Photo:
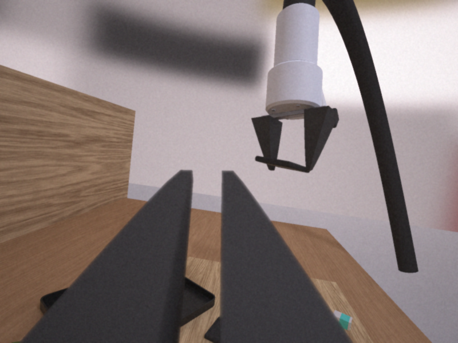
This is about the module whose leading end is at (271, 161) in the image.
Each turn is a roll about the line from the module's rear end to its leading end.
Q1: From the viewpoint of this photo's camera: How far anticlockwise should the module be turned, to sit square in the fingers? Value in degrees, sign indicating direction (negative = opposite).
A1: +10
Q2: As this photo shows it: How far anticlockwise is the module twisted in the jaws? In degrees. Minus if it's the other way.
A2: -10
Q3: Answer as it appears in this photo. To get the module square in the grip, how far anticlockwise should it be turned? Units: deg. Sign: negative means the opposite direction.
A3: +10
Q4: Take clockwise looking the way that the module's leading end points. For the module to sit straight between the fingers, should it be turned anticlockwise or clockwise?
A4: clockwise
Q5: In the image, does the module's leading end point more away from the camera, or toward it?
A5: toward
